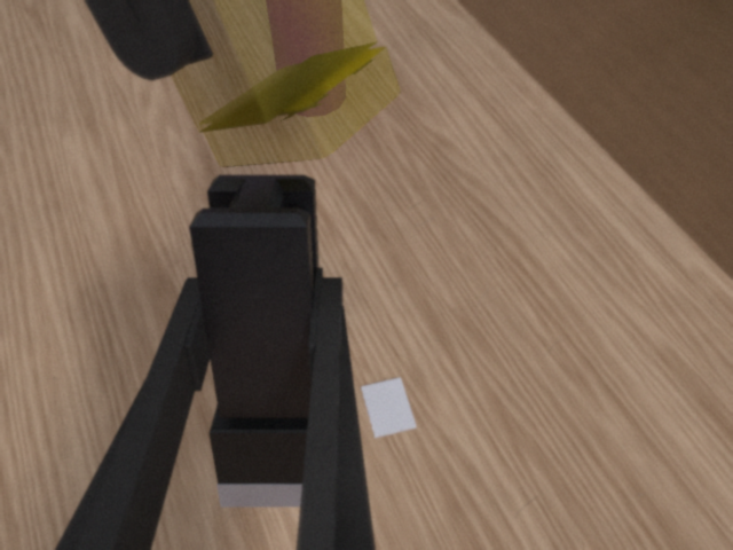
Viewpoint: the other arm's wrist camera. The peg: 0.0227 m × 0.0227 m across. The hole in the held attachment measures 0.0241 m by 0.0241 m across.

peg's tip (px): (255, 192)
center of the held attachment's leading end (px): (310, 129)
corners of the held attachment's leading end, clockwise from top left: (216, 168), (299, 106), (404, 90), (325, 159)
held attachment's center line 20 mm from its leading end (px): (271, 31)
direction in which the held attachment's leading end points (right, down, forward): [0.33, 0.81, 0.49]
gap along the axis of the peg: 12 mm
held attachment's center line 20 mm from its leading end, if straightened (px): (306, 25)
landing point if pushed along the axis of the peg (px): (313, 182)
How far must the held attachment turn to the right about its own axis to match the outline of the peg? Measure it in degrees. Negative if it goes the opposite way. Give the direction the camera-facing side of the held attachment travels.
33
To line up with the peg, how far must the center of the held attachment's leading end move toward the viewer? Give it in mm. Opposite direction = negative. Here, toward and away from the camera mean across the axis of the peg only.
3
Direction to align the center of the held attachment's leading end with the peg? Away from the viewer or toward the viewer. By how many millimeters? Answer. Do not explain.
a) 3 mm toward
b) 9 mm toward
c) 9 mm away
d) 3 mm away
a
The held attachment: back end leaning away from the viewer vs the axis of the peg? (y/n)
yes
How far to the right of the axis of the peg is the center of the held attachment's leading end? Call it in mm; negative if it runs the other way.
12
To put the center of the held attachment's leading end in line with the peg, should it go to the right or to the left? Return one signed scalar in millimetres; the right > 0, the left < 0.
-12
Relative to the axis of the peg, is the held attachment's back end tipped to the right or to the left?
left
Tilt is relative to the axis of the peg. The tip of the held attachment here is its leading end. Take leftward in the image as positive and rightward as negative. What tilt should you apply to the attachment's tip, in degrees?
19°
